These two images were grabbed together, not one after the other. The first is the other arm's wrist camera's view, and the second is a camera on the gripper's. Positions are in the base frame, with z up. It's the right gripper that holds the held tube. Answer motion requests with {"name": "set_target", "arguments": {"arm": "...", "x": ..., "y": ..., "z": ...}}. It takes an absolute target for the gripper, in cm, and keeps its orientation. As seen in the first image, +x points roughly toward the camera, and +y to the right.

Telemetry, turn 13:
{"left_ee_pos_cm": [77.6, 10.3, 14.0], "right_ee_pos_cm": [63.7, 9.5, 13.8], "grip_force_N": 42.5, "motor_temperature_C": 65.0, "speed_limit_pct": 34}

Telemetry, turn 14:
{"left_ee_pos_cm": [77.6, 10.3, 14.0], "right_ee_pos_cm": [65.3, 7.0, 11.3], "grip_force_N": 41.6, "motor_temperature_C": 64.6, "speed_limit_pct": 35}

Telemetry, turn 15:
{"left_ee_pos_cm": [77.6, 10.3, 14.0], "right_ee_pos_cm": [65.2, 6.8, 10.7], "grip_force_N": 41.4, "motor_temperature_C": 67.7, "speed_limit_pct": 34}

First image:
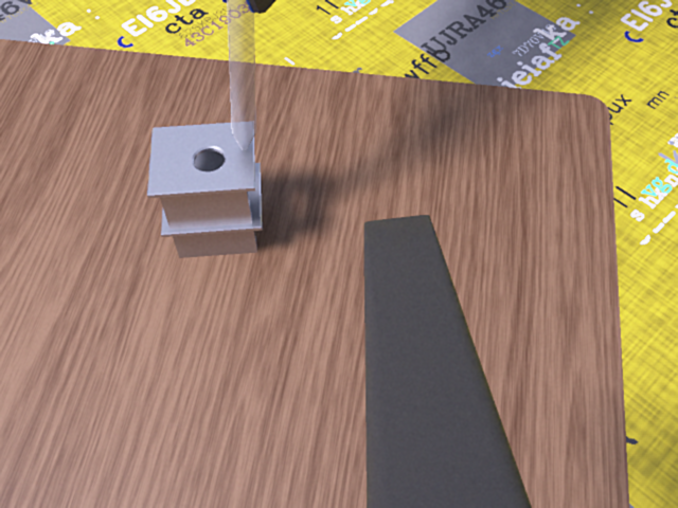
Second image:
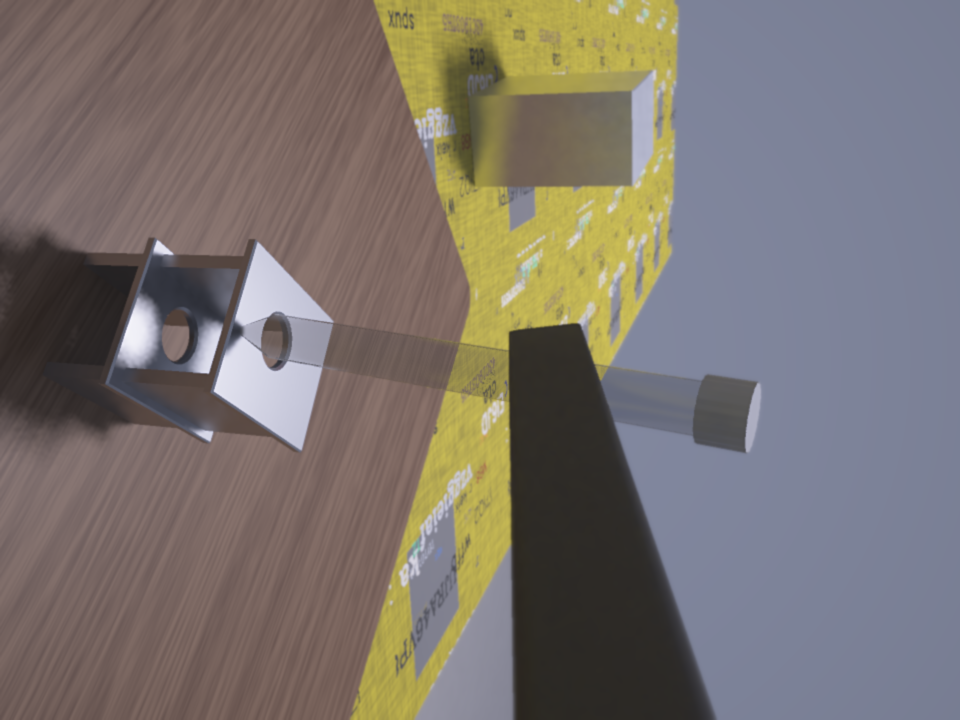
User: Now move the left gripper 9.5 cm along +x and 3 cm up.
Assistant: {"name": "set_target", "arguments": {"arm": "left", "x": 87.1, "y": 10.3, "z": 17.0}}
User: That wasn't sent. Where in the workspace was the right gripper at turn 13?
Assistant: [63.7, 9.5, 13.8]
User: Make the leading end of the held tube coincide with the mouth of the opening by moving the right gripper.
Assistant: {"name": "set_target", "arguments": {"arm": "right", "x": 65.6, "y": 5.5, "z": 10.7}}
